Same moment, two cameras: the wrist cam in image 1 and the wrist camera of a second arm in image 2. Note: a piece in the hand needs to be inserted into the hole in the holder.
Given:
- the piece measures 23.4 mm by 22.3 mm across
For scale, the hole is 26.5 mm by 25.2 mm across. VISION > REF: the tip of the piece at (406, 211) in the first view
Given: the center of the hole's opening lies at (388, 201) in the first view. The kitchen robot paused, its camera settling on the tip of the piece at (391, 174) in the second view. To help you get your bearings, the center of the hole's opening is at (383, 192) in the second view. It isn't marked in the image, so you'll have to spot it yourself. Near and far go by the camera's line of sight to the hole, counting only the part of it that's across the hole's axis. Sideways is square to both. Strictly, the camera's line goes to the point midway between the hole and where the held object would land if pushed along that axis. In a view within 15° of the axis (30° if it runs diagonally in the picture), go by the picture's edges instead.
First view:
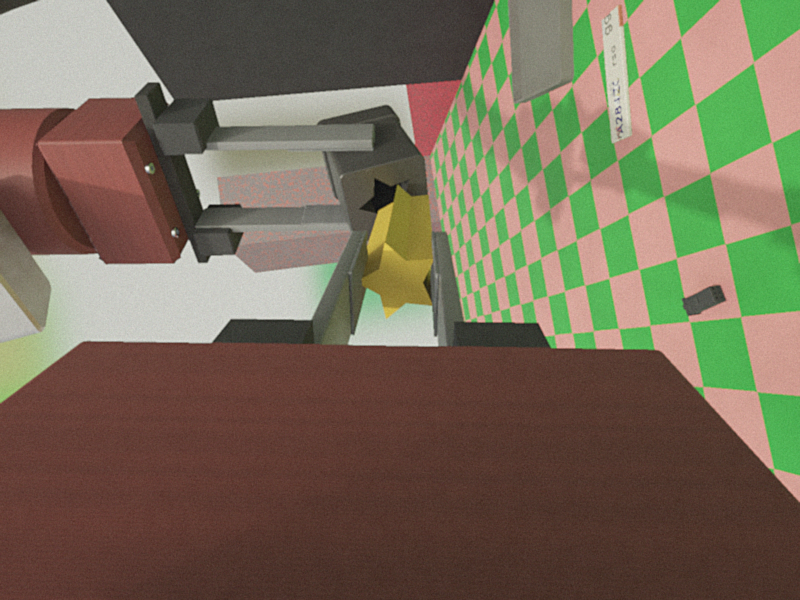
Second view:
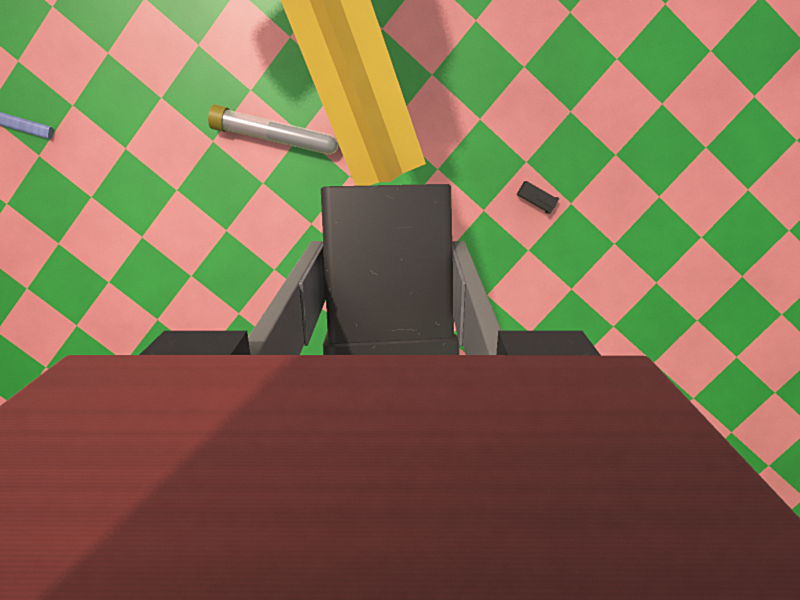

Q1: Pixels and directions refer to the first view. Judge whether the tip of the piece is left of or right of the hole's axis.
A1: Right
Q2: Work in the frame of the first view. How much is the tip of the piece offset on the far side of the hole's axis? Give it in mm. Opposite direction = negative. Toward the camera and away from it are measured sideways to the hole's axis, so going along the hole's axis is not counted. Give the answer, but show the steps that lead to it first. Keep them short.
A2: The first view: leading end at (406, 211), hole at (388, 201)
The second view: leading end at (391, 174), hole at (383, 192)
Let g be the gap along the axis, d the offset away from the first view's camera, and s the offset to the right in the first view
s ≈ 5.1 mm
In the first view it looks 7.5 mm out along the axis: 0.54 g + 0.84 d - 0.02 s = 7.5
In the second view it looks 5.5 mm out along the axis: 0.99 g - 0.04 d - 0.1 s = 5.5
Solving: g = 6.3 mm, d = 5.0 mm
Answer: 5.0
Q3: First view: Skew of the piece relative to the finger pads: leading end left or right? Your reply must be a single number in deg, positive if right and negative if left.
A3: 0
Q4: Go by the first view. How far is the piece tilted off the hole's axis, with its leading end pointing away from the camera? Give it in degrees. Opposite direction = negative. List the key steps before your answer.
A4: Leading end at (406, 211)
50 mm back along its center line: (402, 243)
If it were straight, that would be at (443, 278)
The difference has a component of 41.7 px toward the camera
At about 2.07 px/mm, that's 41.7 / 2.07 = 20.1 mm
Its rear end leans asin(20.1 / 50) = 24° that way, so its leading end points away from the camera
Answer: 24
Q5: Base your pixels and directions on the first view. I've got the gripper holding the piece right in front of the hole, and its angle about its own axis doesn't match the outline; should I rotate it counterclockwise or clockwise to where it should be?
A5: Rotate it 9° counterclockwise.
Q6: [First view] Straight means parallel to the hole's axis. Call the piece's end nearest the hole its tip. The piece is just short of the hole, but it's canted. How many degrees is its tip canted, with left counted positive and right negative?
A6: -8°
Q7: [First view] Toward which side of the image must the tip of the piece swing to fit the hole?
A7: Left
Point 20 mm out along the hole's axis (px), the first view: (400, 224)
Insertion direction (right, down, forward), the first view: [-0.27, -0.64, 0.72]
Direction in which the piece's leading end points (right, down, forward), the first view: [0.04, -0.40, 0.92]
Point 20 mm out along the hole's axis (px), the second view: (380, 126)
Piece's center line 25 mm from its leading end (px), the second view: (362, 96)
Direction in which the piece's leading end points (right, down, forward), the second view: [0.35, 0.86, 0.38]
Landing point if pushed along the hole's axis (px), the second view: (392, 194)
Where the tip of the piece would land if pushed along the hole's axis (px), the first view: (402, 204)
